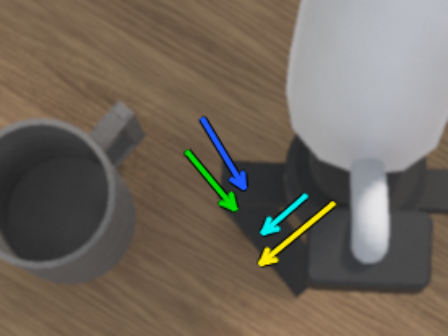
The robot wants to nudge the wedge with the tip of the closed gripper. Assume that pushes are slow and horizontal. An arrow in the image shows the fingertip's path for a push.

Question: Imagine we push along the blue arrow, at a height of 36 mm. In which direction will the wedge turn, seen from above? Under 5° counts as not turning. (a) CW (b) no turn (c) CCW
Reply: b
